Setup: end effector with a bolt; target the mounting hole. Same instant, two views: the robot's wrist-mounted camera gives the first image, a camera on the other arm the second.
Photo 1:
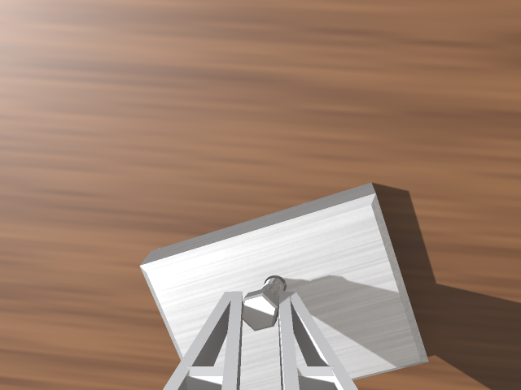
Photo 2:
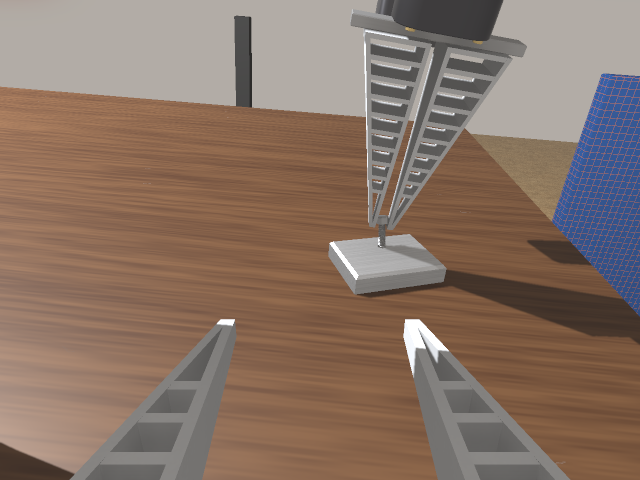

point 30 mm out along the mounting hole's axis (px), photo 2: (387, 206)
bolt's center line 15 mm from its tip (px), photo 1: (263, 304)
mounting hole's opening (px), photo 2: (381, 246)
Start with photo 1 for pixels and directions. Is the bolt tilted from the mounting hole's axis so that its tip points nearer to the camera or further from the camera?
further
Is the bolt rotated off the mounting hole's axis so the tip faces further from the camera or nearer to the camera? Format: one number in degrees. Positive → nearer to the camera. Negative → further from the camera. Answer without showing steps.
-8
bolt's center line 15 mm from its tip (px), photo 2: (382, 224)
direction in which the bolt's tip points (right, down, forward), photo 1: [0.20, -0.11, 0.97]
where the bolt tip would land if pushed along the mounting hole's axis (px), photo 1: (275, 285)
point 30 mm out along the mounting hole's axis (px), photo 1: (264, 348)
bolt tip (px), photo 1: (274, 286)
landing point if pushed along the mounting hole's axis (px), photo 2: (381, 246)
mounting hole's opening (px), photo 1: (275, 285)
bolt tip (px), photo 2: (381, 245)
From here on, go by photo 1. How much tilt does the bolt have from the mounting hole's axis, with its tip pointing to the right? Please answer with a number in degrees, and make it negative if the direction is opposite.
+7
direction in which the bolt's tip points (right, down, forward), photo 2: [0.04, 0.95, 0.31]
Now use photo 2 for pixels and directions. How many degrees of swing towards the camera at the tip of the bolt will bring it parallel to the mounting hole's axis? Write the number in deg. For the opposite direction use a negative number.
-8
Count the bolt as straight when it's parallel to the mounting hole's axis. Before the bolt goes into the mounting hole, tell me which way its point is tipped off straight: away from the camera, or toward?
Toward
